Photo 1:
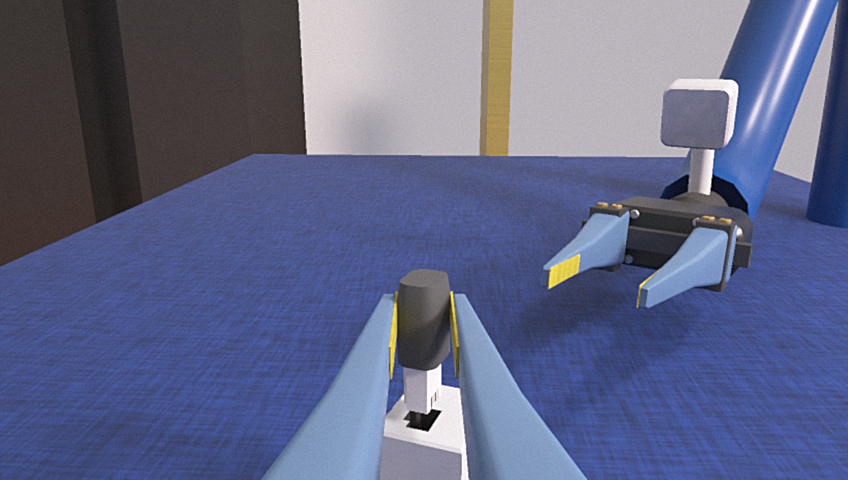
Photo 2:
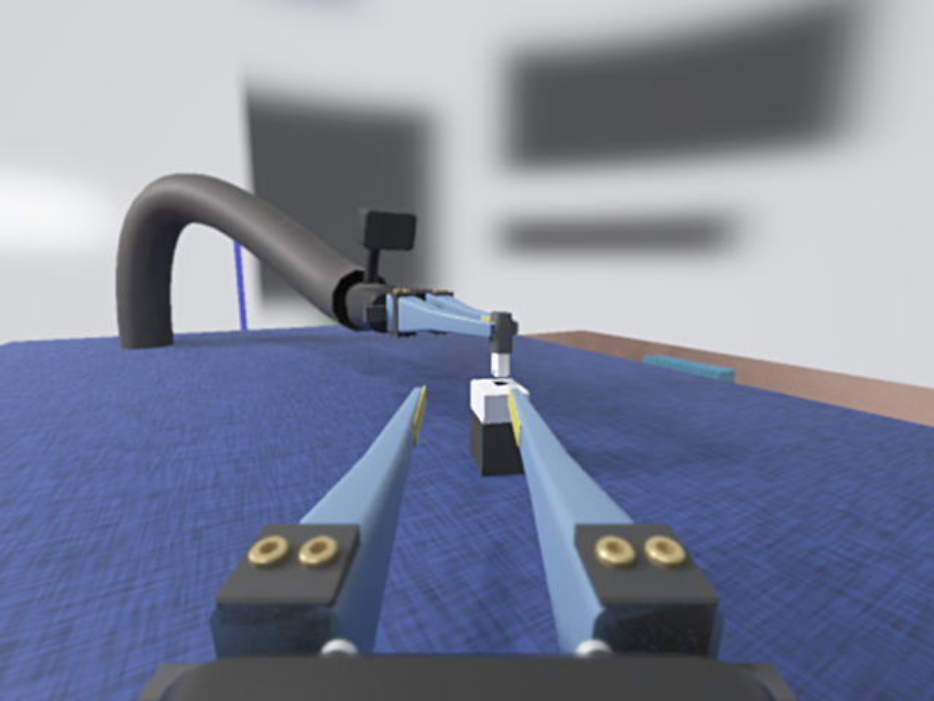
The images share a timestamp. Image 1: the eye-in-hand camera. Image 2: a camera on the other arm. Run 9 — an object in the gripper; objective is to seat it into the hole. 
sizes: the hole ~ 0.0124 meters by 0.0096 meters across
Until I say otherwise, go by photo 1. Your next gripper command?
It's lined up and straight, so guide it straight in.

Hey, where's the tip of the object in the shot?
(424, 402)

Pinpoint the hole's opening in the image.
(424, 418)

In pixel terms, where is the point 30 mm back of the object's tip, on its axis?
(424, 310)

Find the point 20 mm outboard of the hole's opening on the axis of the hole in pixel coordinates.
(424, 359)

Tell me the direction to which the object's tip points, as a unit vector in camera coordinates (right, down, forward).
[0.00, 0.96, 0.27]

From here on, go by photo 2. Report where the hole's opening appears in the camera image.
(499, 383)

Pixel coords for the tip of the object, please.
(499, 374)

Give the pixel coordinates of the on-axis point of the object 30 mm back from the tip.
(500, 328)

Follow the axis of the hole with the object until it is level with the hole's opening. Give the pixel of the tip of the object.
(499, 383)

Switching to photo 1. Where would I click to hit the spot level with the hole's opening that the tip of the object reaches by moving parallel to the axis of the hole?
(424, 419)
